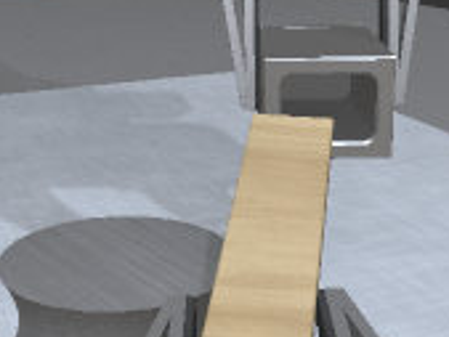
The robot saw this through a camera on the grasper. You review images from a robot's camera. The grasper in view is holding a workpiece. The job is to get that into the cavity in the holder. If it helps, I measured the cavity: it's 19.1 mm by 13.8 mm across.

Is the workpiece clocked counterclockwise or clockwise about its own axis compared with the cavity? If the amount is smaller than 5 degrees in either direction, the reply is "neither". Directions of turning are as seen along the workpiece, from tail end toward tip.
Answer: neither
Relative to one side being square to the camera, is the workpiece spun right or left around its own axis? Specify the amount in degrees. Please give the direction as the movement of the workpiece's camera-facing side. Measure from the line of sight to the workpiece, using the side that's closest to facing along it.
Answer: 6 degrees left
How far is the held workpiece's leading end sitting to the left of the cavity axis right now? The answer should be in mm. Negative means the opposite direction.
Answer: 8.0
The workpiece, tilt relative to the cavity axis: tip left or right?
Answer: right
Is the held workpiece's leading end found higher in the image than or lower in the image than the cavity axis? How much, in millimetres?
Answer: 3.3 mm lower
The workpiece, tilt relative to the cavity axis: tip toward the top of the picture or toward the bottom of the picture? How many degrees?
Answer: 17 degrees up
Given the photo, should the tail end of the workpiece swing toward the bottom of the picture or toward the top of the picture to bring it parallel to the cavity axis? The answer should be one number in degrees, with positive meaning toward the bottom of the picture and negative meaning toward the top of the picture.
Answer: -17
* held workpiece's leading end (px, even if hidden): (292, 137)
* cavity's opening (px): (329, 109)
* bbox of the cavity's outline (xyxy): [281, 74, 378, 143]
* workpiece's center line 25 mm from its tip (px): (280, 213)
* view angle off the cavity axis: 14 degrees
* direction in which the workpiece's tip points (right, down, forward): [0.15, -0.59, 0.79]
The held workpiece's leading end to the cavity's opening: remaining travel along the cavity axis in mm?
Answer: Hard to tell from nearly end-on: roughly 7 to 28 mm. A side view would help.
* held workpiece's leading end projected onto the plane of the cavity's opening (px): (288, 125)
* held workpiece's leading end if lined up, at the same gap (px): (334, 121)
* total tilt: 19 degrees
